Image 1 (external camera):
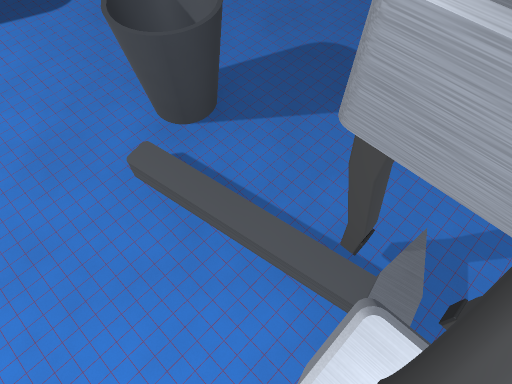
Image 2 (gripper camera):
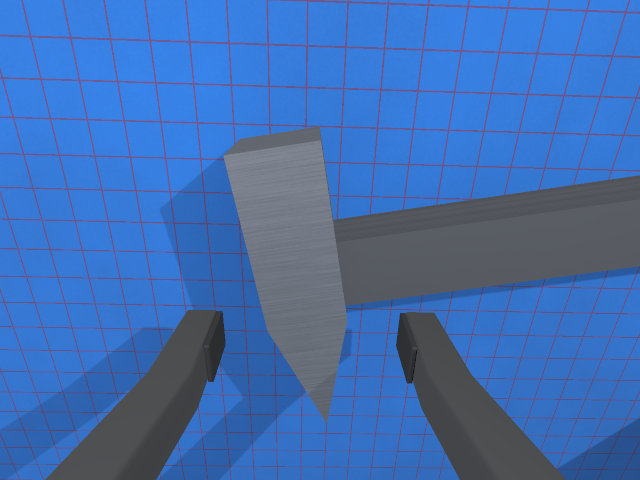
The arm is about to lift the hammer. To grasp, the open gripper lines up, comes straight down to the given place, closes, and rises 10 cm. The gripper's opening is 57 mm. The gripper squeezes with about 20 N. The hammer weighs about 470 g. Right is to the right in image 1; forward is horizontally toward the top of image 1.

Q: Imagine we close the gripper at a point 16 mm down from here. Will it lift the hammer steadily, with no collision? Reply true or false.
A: true
